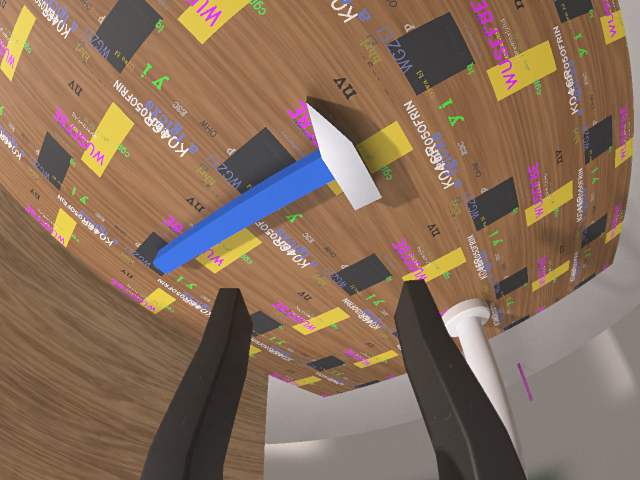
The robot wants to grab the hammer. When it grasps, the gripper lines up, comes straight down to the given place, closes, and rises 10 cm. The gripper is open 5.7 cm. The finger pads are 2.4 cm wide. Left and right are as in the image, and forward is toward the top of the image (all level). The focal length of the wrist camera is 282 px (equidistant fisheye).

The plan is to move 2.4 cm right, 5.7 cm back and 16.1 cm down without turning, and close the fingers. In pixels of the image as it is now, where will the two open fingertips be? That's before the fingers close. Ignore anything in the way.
(311, 201) and (372, 198)

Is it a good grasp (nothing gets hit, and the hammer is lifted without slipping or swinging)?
No.
